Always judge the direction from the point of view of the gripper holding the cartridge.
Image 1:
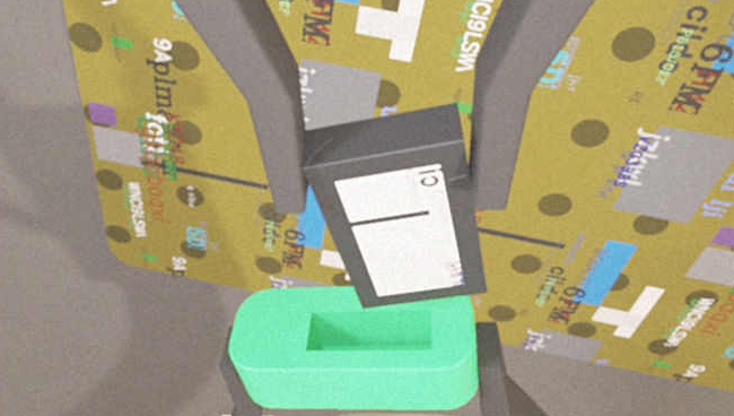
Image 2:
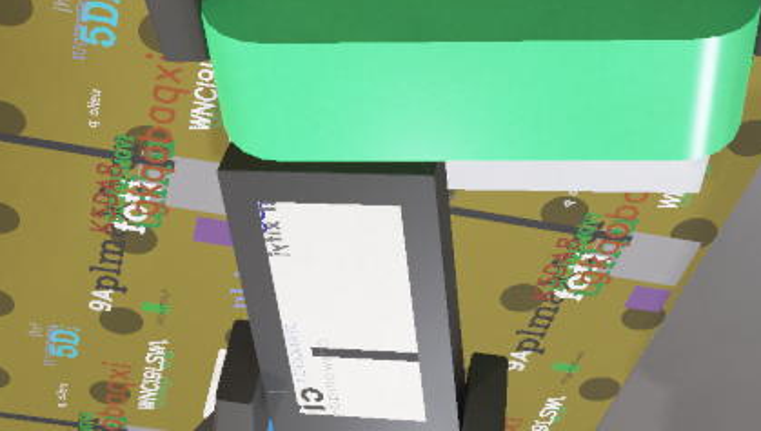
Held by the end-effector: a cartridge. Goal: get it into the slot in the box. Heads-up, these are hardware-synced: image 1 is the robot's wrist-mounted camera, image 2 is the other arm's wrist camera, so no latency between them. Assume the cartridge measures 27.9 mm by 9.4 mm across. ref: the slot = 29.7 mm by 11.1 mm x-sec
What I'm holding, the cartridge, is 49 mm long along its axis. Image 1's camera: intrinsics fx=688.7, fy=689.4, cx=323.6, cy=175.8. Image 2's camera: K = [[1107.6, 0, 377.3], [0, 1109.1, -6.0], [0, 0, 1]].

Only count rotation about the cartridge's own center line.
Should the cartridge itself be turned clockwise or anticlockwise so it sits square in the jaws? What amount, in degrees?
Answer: 3° clockwise
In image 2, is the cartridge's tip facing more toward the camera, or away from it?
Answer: Toward
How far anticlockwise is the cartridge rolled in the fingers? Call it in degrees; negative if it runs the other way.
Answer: 3
